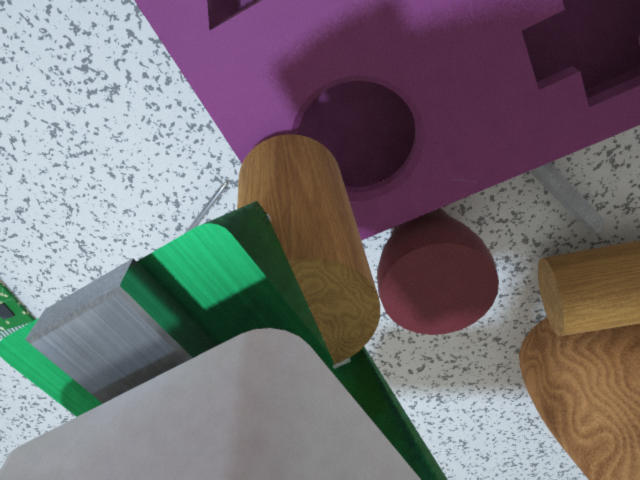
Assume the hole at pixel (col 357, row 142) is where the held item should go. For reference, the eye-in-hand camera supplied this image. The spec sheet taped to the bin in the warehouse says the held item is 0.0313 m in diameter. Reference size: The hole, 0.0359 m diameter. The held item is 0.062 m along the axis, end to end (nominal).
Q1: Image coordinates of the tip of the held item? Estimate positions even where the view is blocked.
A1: (289, 182)
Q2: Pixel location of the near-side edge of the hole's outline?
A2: (361, 83)
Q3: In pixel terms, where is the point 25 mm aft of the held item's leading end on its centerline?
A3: (295, 225)
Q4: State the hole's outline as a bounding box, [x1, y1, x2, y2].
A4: [297, 83, 417, 195]
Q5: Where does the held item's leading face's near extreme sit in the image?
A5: (289, 134)
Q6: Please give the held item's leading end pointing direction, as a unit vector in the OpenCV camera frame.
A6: [-0.11, -0.56, 0.82]
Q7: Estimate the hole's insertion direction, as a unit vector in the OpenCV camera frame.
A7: [0.01, -0.56, 0.83]
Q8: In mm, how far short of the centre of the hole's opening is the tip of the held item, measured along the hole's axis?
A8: 3.5 mm
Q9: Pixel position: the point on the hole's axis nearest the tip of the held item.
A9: (357, 147)
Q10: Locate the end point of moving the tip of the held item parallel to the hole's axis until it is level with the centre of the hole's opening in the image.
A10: (290, 177)
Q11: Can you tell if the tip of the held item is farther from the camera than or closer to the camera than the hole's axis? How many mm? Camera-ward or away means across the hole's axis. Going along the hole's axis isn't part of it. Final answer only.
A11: 12.4 mm farther
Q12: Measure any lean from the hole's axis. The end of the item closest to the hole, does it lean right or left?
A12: It leans left.
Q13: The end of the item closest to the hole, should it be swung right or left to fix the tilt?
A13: It should be swung right.
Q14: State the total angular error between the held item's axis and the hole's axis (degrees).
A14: 7
